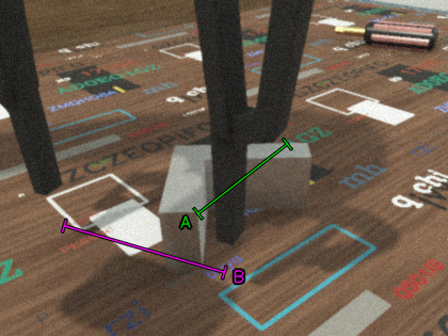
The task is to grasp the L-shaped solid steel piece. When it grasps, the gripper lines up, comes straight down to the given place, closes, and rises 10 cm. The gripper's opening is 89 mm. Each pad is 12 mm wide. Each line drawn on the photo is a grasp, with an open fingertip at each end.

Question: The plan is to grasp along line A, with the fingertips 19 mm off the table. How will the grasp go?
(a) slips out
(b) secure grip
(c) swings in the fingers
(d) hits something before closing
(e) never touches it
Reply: d
